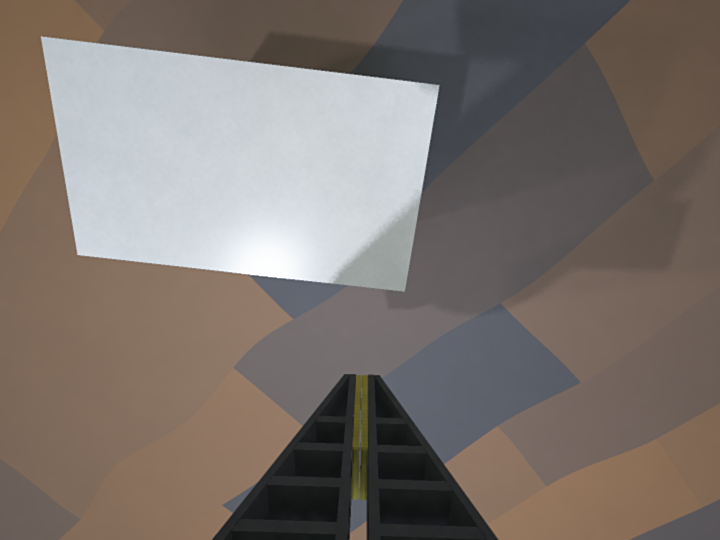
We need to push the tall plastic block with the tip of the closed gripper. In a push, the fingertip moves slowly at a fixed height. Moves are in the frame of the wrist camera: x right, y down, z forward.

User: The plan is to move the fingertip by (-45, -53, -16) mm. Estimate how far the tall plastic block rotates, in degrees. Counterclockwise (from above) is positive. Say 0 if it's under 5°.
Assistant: -26

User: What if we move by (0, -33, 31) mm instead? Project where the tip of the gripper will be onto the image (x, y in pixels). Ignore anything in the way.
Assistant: (361, 275)

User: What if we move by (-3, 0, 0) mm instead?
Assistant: (352, 396)

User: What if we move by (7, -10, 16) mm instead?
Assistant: (382, 345)

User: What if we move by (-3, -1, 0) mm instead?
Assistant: (350, 393)

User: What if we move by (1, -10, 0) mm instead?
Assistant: (365, 359)

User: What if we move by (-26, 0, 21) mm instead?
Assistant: (285, 371)
